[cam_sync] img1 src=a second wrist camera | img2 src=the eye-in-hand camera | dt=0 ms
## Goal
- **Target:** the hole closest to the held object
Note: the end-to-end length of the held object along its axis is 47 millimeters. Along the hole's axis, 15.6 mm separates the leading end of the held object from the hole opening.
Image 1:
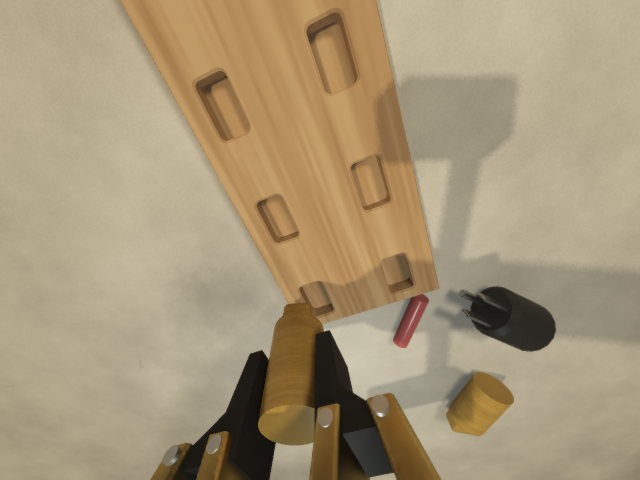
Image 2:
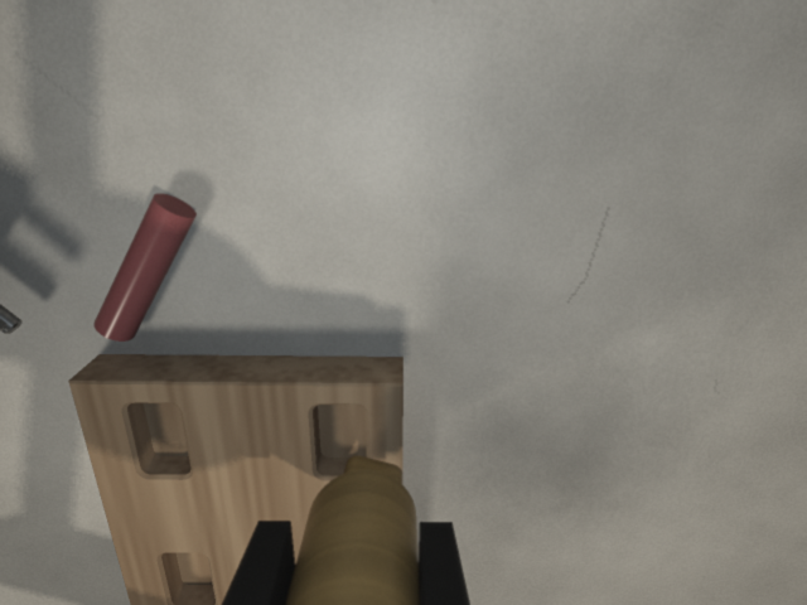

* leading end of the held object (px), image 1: [300, 318]
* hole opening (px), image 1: [316, 300]
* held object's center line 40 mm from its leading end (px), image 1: [295, 403]
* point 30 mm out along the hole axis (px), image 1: [315, 341]
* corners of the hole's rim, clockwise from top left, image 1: [297, 288], [320, 280], [334, 311], [313, 318]
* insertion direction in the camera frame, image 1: [0.00, -0.40, 0.92]
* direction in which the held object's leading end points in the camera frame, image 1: [-0.04, -0.48, 0.87]
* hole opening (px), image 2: [340, 443]
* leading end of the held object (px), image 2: [364, 497]
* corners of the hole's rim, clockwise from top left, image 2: [311, 406], [365, 406], [366, 478], [316, 478]
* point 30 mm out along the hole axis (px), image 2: [323, 533]
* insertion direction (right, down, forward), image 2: [0.00, -0.38, 0.92]
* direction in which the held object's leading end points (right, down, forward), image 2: [0.00, -0.29, 0.96]
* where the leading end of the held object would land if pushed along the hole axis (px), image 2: [368, 455]
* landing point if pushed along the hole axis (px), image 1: [302, 299]
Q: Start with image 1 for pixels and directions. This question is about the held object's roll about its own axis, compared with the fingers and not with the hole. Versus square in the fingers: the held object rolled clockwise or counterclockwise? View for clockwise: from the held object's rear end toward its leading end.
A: clockwise
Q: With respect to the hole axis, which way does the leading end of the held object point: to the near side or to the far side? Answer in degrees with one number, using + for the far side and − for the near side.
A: -5.1
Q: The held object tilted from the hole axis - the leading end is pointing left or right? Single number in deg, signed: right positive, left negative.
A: -2.2
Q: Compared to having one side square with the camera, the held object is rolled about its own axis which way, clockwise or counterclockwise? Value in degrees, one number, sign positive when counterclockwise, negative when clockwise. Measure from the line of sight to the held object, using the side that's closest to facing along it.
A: 9.9
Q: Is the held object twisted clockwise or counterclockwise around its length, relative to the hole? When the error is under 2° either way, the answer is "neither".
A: clockwise
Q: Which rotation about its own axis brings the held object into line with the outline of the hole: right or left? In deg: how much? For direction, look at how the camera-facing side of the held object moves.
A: left, 15.9°
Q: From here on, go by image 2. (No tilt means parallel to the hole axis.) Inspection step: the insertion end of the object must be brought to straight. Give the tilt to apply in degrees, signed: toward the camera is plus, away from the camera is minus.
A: 5.5°
